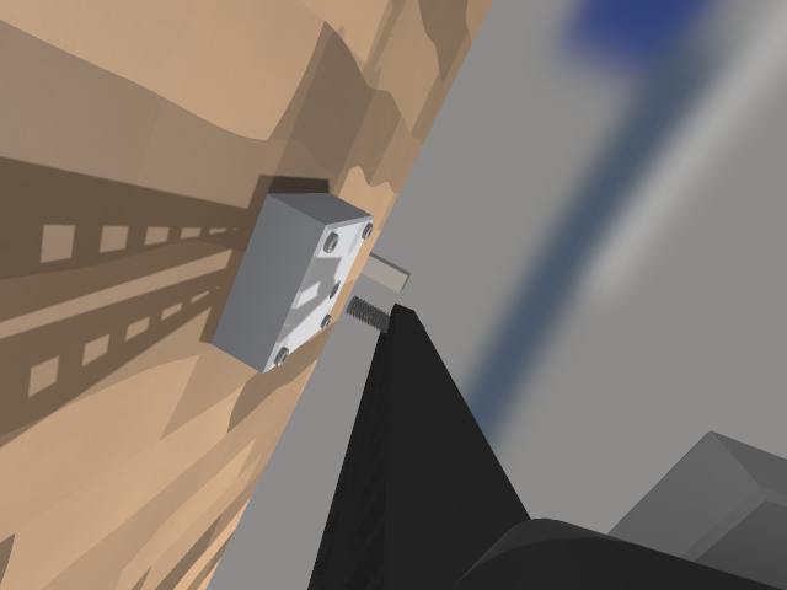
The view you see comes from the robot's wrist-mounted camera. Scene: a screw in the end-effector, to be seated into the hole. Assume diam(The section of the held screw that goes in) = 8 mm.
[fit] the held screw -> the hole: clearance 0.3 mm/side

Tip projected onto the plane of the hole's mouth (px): [330, 293]
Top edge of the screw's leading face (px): [355, 295]
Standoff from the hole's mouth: 8.8 mm
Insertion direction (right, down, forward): [-0.88, -0.47, 0.09]
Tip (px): [350, 304]
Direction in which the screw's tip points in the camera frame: [-0.88, -0.47, 0.09]
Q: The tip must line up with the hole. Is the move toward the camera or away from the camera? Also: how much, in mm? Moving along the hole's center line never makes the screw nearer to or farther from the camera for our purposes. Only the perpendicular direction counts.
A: Can't tell exactly from this view: somewhere between 1.0 mm away and 11.0 mm away. I'd look again from closer, or from another side.
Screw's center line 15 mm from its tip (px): [385, 322]
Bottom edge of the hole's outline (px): [329, 299]
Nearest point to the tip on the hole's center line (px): [354, 300]
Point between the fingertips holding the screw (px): [396, 323]
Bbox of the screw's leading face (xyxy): [345, 295, 355, 312]
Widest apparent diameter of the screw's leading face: 20 px
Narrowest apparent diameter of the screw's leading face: 3 px
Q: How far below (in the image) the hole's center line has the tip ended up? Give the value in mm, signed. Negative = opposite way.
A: 2.1
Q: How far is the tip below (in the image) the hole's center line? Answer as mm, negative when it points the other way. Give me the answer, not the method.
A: 2.1
